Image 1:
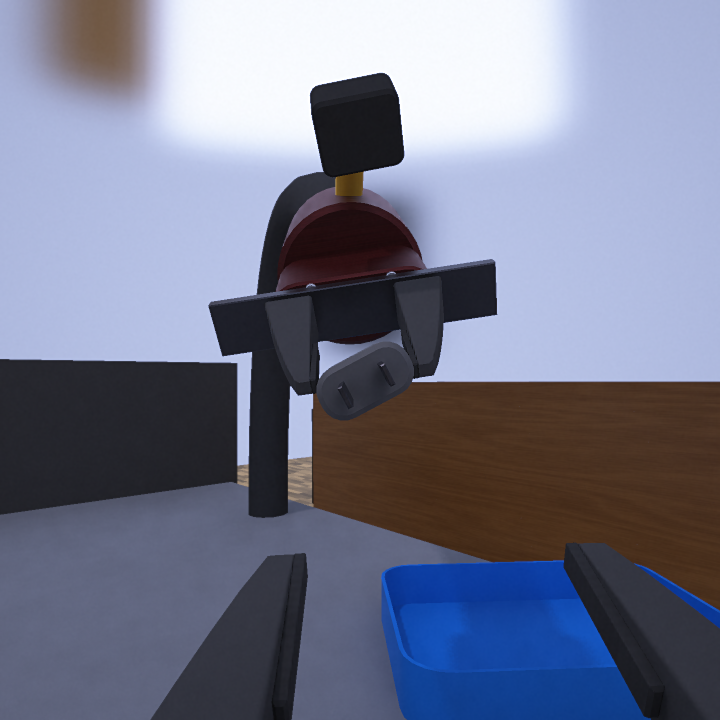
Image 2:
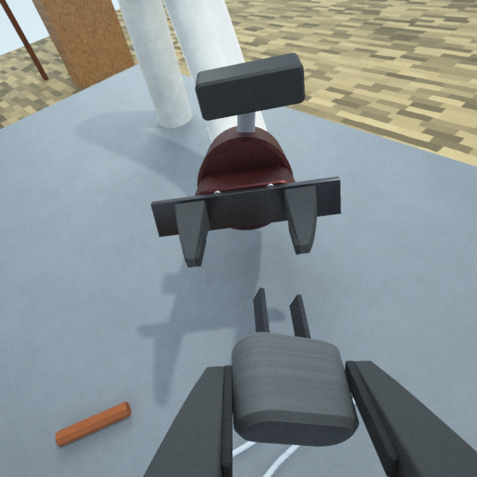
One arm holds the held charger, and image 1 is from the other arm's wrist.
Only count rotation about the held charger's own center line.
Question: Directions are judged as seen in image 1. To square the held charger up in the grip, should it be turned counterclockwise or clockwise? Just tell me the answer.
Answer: clockwise

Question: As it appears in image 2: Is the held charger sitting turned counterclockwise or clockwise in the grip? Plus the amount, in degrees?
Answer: clockwise, 19°
